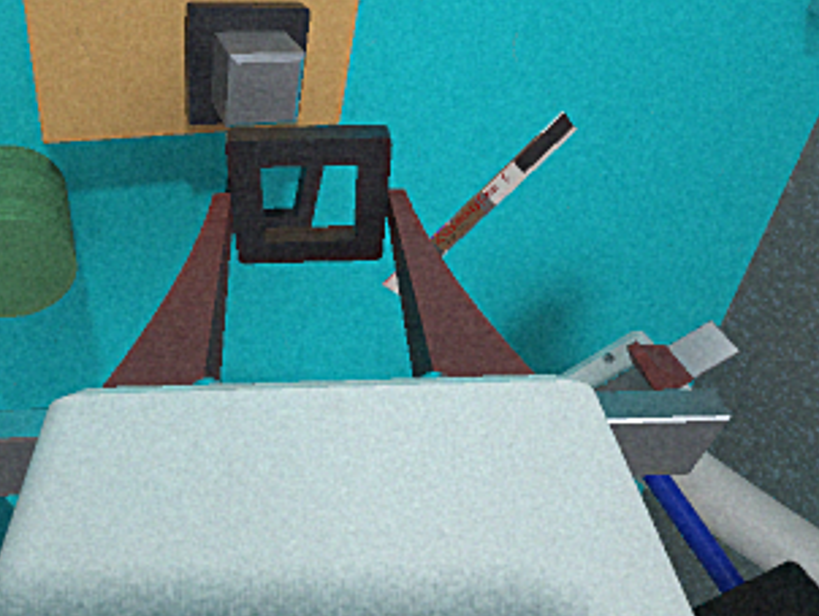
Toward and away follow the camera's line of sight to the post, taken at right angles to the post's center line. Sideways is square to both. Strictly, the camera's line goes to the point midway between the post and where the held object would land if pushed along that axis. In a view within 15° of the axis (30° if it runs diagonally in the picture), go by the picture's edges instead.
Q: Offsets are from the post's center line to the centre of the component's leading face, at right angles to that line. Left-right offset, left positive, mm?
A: 6.0 mm

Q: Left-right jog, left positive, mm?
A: -6.0 mm

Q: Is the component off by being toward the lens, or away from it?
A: Away from the lens, 5.6 mm.

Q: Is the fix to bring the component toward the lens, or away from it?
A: Toward the lens, 5.6 mm.

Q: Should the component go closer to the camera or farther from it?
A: Closer

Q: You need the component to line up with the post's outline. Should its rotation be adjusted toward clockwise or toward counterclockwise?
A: It should be adjusted toward clockwise.

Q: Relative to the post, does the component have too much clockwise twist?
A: No.

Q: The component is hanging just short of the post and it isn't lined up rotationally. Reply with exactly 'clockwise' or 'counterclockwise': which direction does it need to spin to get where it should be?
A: clockwise

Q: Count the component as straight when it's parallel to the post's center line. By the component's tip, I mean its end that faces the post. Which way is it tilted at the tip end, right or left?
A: right

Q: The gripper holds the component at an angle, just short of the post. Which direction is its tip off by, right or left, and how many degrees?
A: Right, 18 degrees
